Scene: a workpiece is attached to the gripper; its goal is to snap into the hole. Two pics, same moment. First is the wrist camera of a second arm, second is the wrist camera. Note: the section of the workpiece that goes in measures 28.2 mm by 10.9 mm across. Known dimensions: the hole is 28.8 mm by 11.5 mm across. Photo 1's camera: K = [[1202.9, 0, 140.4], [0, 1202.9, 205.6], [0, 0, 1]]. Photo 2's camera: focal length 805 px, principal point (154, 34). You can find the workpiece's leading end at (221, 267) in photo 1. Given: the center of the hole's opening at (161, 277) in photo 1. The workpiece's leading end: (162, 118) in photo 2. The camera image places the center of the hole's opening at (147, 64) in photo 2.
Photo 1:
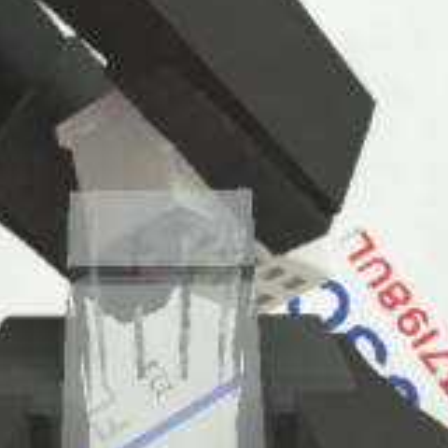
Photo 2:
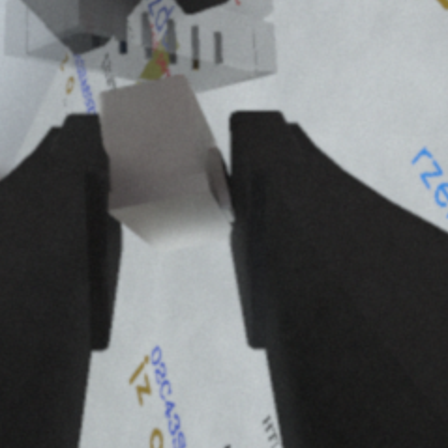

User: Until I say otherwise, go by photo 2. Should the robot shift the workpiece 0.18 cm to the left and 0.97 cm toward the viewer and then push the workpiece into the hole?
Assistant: No. Swing the workpiece's tail end 8 degrees to the left and 8 degrees away from the viewer, pivoting on its leading end. Roll it 37 degrees anticlockwise, as seen from its tail end. Then make that move, and guide it straight in.
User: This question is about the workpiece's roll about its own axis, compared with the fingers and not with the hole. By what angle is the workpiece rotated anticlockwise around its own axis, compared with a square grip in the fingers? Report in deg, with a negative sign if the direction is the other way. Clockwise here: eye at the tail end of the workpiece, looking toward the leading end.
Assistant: +10
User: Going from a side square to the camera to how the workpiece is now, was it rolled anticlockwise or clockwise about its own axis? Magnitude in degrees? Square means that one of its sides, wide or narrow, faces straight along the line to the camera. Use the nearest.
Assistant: 8 degrees anticlockwise
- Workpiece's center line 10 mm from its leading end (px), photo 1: (199, 182)
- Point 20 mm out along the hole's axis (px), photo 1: (159, 96)
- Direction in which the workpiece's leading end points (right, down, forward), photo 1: [0.20, 0.85, -0.49]
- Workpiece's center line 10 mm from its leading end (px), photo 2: (174, 192)
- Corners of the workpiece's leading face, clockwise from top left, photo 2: (94, 92), (185, 71), (216, 139), (144, 155)
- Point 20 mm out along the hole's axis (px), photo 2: (149, 231)
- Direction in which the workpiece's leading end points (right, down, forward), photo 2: [-0.16, -0.89, 0.43]
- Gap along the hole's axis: 0.48 cm
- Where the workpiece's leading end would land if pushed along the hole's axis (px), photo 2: (161, 83)
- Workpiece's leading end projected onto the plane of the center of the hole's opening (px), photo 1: (223, 312)
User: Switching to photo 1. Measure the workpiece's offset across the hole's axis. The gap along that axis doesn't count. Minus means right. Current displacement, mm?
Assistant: -5.8 mm
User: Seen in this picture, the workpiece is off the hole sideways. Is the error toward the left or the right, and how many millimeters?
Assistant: Toward the right, 5.8 mm
